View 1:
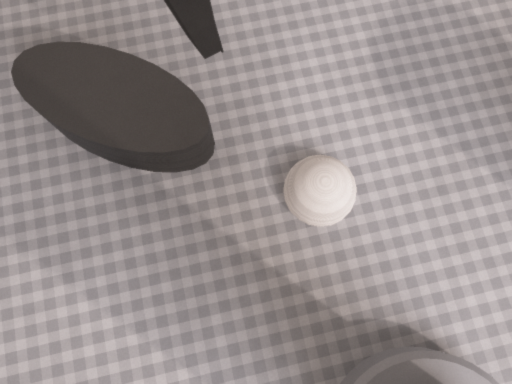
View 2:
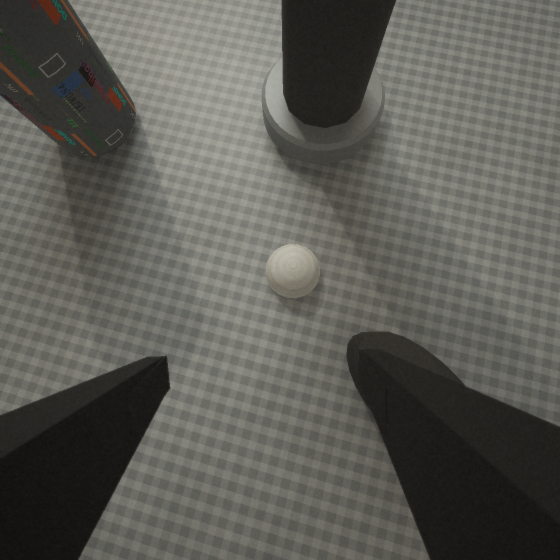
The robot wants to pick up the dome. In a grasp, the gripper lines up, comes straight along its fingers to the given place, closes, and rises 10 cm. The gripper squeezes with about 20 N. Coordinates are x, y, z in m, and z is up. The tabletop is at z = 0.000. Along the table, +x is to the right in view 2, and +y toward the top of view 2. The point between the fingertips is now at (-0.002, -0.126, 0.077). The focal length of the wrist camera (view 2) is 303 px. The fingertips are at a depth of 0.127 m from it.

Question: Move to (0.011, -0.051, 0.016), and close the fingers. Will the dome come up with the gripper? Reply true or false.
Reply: false

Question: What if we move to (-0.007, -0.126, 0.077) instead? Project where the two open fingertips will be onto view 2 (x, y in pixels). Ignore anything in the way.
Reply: (158, 371) and (347, 365)

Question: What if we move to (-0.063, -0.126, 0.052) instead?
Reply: (68, 366) and (225, 360)

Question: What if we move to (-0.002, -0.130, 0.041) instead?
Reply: (194, 370) and (342, 365)

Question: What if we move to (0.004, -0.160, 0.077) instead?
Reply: (177, 458) and (376, 452)

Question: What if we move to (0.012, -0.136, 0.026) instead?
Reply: (224, 380) and (362, 375)

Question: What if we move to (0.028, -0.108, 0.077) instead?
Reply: (241, 327) and (427, 320)
